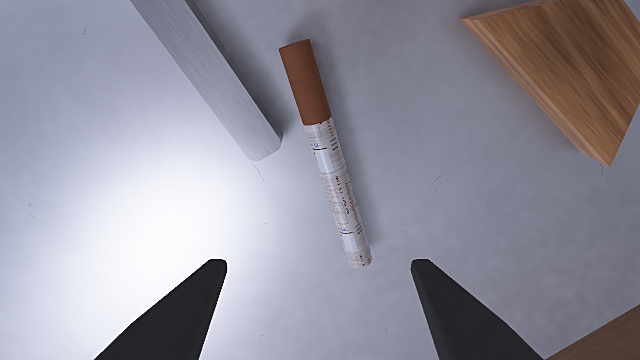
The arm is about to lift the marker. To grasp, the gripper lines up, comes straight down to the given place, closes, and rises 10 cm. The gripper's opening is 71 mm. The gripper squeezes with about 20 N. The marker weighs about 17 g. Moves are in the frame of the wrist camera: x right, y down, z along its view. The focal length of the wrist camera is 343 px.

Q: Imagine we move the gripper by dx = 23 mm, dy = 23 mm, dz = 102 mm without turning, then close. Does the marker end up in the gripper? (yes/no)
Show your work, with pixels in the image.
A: Open fingertips: [301, 261] and [405, 261]
Their height above the table: 3 mm
Way in: clear.
The fingers overlap it by 11 mm from their tips.
They only catch its edge, so the first finger pushes it aside.
Answer: no
